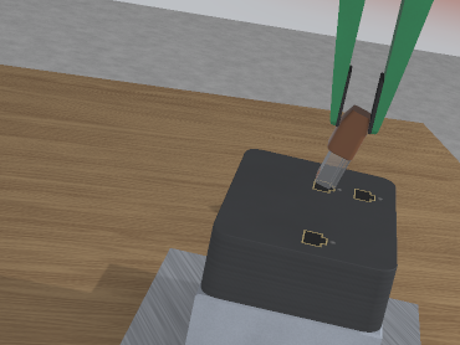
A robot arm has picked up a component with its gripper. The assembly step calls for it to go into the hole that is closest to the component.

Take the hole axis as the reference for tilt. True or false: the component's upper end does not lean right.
false

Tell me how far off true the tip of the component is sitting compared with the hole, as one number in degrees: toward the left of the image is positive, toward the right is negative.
15°

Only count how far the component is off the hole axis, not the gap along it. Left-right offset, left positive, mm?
1.3 mm
